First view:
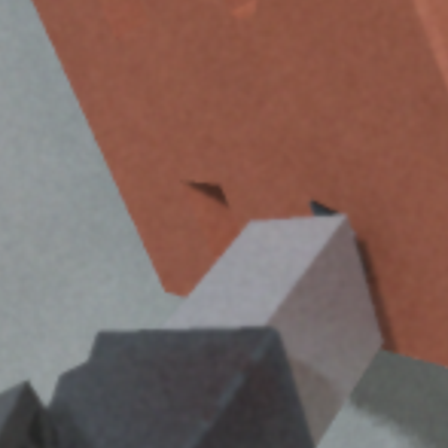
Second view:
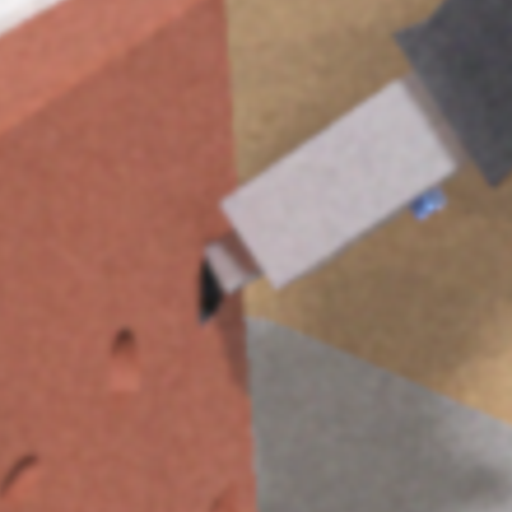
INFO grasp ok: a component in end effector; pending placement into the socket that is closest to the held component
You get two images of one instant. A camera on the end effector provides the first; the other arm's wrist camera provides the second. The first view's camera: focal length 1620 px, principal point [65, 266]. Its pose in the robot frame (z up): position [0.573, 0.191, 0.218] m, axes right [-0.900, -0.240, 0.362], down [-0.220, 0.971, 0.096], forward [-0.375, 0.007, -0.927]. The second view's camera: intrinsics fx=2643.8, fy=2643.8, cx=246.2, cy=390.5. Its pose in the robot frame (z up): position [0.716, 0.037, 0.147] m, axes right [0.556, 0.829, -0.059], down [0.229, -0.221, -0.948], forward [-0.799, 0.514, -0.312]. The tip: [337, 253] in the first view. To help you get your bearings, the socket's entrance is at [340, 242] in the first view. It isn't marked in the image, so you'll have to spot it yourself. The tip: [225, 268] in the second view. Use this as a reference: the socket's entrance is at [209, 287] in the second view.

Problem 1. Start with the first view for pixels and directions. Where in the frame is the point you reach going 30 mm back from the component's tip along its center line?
[220, 413]
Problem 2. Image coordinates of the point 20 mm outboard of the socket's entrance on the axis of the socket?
[186, 333]
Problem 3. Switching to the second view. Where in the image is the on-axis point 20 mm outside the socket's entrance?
[390, 290]
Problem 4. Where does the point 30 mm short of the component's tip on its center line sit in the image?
[451, 114]
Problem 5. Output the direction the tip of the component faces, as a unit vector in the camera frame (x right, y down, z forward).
[-0.78, 0.52, 0.35]
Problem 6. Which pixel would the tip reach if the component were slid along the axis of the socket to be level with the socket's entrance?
[208, 267]
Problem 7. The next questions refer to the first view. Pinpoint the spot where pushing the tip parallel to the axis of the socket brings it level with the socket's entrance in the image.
[351, 245]
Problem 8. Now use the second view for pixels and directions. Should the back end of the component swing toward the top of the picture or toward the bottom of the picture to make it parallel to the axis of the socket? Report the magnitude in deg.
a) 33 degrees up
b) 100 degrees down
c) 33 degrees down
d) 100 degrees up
c
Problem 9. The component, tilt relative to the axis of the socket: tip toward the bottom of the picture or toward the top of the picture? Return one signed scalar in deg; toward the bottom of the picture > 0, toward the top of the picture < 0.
33
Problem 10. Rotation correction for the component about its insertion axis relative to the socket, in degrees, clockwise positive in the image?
-10
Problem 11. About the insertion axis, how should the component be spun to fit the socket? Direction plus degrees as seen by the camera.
CCW 10°
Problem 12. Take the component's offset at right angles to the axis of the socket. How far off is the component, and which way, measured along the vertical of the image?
2.1 mm toward the top
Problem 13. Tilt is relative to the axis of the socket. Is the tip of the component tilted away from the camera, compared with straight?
Yes
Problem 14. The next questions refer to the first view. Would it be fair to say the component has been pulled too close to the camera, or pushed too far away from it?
pulled
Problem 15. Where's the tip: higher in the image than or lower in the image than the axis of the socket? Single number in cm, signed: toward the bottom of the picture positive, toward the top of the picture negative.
0.09
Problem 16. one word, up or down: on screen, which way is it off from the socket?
down
